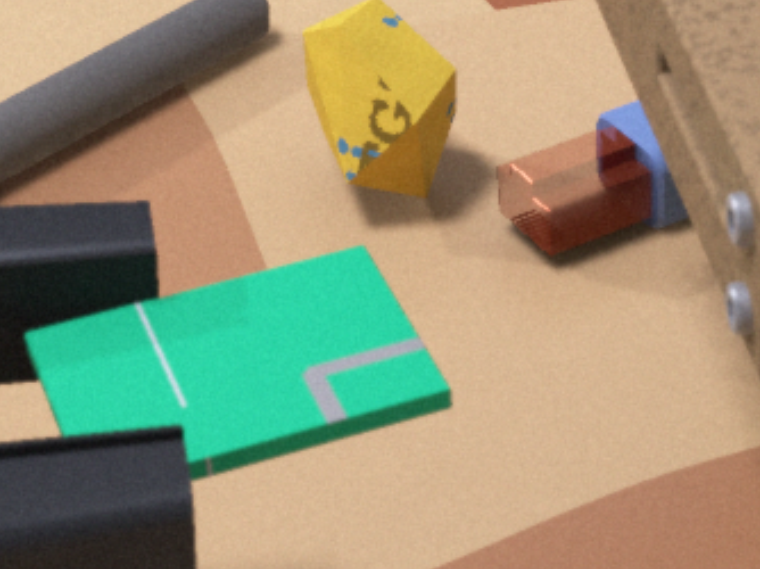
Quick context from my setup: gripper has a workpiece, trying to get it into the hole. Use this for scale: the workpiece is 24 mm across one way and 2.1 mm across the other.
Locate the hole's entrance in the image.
[689, 129]
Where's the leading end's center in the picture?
[407, 322]
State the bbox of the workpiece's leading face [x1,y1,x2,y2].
[364, 244, 453, 407]
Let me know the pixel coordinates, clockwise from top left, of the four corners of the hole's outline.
[657, 44], [724, 190], [724, 221], [657, 74]
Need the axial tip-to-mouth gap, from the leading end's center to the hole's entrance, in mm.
26 mm
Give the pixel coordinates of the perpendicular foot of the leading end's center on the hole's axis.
[396, 168]
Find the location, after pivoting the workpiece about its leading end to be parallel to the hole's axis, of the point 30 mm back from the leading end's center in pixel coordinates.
[69, 370]
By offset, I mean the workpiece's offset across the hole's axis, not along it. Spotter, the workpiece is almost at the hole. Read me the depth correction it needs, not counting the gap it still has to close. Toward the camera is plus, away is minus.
+9 mm
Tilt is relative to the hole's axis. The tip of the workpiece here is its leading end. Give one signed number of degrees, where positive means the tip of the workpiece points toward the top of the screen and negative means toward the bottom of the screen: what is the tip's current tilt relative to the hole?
7
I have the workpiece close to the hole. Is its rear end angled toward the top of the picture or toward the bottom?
Bottom
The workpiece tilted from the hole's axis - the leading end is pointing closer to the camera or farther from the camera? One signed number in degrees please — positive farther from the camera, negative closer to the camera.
+8
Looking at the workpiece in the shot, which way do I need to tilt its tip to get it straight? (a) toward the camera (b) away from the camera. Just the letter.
a
